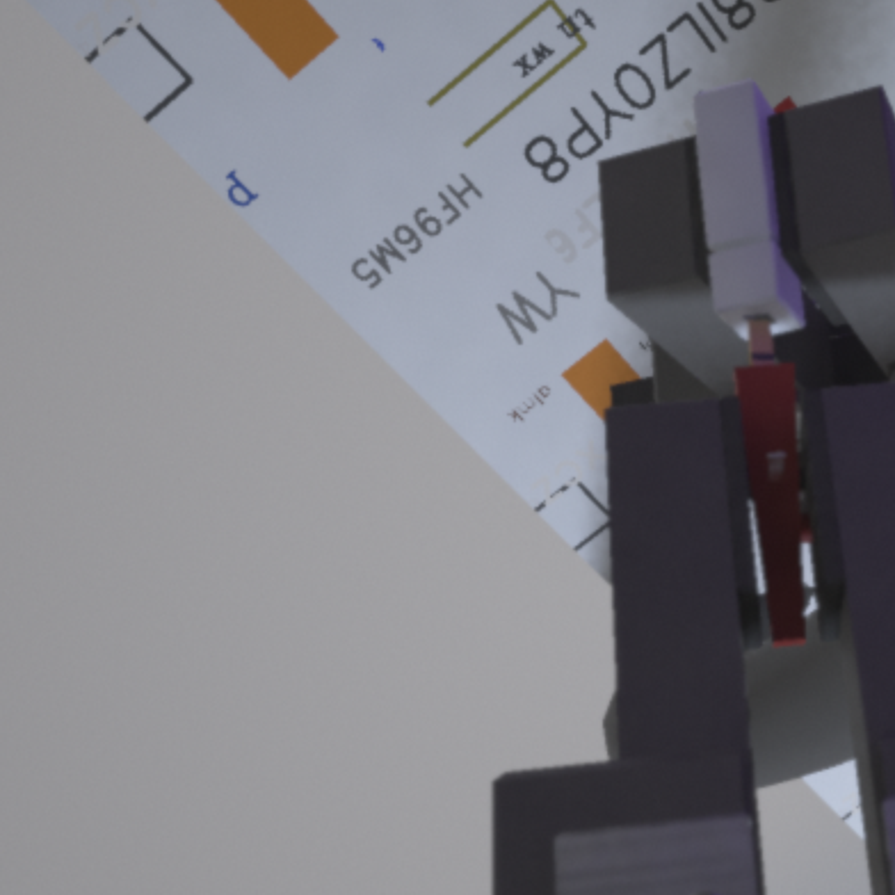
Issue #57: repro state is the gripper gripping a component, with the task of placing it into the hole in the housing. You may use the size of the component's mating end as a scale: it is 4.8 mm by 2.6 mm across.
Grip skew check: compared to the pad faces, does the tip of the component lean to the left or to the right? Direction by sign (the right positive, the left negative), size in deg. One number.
0
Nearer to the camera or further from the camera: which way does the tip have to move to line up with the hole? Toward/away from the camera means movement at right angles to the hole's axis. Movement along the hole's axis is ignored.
Further
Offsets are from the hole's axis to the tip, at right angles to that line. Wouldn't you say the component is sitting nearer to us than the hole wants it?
Yes
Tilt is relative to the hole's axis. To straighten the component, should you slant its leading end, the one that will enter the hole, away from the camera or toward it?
toward
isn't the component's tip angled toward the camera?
no
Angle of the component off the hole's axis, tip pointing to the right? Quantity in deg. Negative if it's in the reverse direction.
1
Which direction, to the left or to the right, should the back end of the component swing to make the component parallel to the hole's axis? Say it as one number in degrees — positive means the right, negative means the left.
1
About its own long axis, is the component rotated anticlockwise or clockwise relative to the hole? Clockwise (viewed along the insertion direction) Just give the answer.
Clockwise
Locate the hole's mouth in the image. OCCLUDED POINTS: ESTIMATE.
(761, 320)
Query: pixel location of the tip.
(758, 327)
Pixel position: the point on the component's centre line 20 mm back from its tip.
(775, 493)
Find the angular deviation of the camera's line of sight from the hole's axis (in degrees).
68 degrees
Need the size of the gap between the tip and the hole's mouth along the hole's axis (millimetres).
1.2 mm
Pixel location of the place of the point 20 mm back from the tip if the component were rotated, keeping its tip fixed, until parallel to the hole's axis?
(777, 494)
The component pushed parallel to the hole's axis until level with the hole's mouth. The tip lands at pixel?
(757, 317)
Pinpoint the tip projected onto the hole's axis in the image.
(762, 330)
